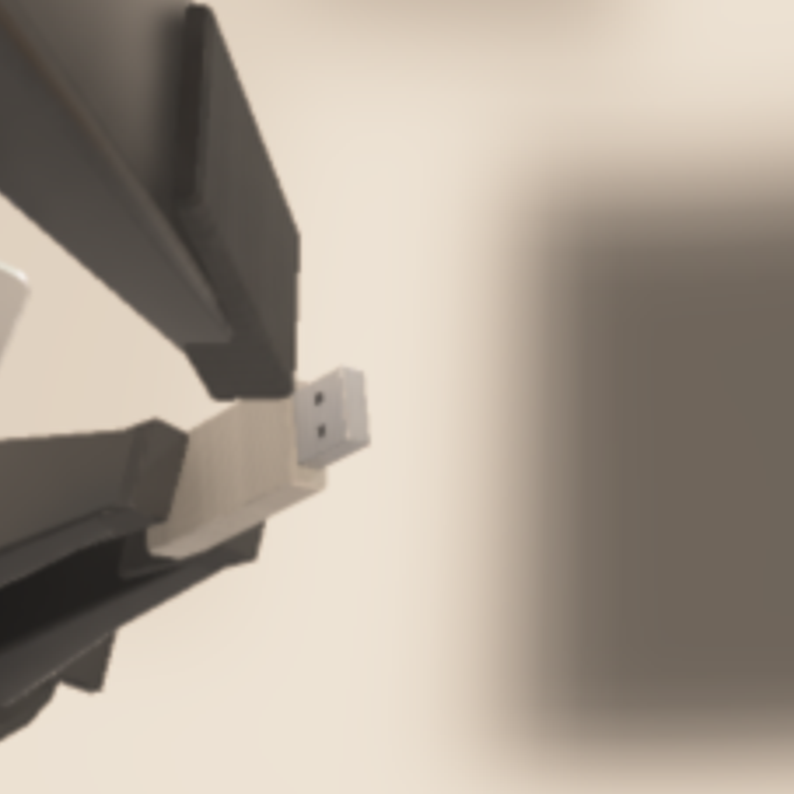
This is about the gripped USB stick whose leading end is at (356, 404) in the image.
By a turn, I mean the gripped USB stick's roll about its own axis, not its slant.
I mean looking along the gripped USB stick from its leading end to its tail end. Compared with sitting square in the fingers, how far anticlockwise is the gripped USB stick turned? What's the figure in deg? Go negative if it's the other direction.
+13
